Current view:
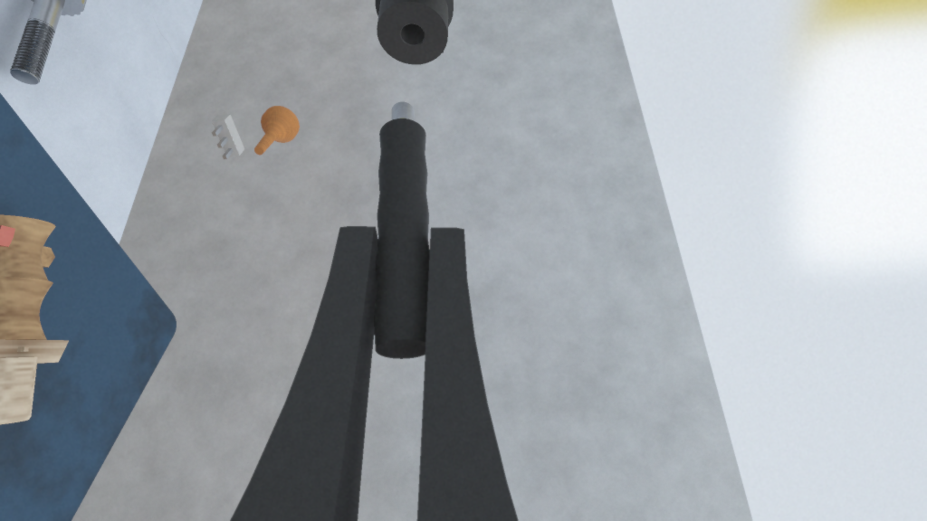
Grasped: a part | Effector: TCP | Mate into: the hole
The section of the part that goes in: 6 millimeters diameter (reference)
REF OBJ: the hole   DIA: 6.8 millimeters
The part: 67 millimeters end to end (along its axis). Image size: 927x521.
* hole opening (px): (412, 35)
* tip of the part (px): (402, 110)
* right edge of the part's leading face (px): (414, 111)
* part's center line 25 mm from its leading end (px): (403, 182)
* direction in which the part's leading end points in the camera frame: [-0.07, -0.86, 0.51]
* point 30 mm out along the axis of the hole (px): (406, 111)
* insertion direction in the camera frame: [0.00, -0.89, 0.46]
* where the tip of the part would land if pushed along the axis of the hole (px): (408, 40)
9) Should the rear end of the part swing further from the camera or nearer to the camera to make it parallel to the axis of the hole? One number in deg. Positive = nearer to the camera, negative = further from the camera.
-4
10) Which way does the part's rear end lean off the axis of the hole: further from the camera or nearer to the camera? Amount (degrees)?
4° nearer
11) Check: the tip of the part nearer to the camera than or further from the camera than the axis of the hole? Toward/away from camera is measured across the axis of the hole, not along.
further
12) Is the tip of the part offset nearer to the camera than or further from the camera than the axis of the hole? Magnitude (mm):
1.9 mm further
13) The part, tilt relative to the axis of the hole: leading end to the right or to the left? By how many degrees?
3° left
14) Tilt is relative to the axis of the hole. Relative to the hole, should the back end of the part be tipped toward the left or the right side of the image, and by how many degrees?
Toward the left side, 3 degrees
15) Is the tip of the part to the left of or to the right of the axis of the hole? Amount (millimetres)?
1.1 mm left
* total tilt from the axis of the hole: 5°
